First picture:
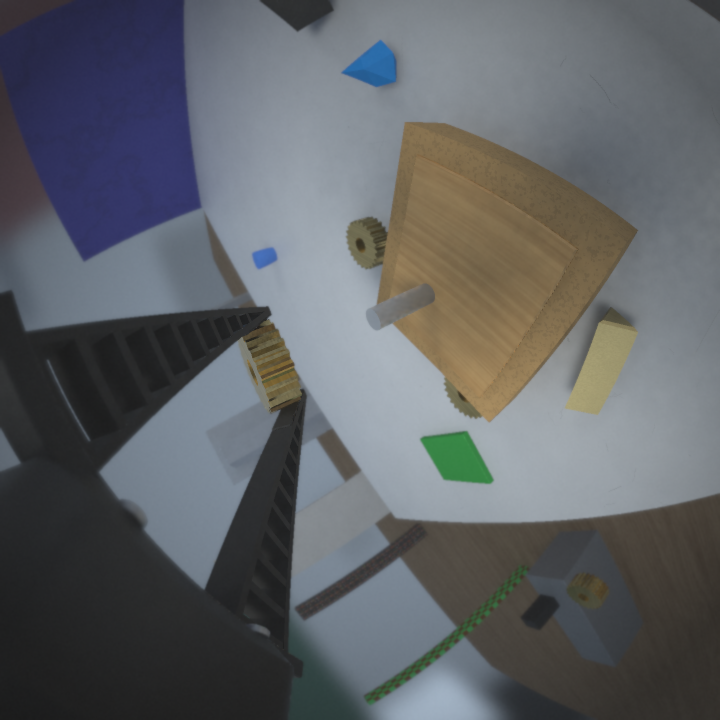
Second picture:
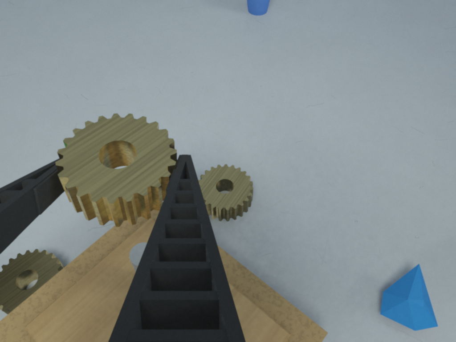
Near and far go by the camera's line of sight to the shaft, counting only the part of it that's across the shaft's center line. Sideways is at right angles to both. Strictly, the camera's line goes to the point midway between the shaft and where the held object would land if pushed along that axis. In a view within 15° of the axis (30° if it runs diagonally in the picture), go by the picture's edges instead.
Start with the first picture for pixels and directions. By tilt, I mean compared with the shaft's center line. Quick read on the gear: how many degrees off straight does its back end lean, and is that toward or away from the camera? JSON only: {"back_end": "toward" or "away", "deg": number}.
{"back_end": "toward", "deg": 2}
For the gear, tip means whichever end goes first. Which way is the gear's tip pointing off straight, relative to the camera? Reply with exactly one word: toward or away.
away
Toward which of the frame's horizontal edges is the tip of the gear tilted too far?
Toward the bottom edge
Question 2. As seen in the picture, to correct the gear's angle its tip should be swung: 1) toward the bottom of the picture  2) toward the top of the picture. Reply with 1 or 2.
2
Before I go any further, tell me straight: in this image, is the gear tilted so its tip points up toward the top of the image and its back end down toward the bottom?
No
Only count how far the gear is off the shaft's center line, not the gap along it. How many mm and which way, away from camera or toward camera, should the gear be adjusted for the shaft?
6.6 mm toward the camera.
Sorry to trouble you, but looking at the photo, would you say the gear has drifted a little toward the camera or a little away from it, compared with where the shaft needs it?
away
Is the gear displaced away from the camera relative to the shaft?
Yes
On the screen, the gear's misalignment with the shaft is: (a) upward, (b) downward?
(a) upward
